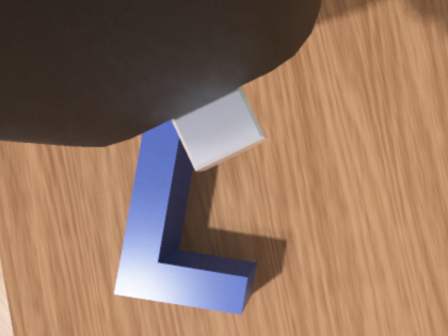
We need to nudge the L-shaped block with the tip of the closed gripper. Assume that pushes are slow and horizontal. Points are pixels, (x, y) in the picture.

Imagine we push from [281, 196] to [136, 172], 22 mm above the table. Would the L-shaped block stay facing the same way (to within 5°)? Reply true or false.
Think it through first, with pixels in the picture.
In the picture, it goes mostly left.
The center of mass is at [176, 216]. Projected to the push's height, it's at [171, 218].
The push's line passes above the center of mass.
Pushing left, above the center of mass, turns it counterclockwise.
Answer: false
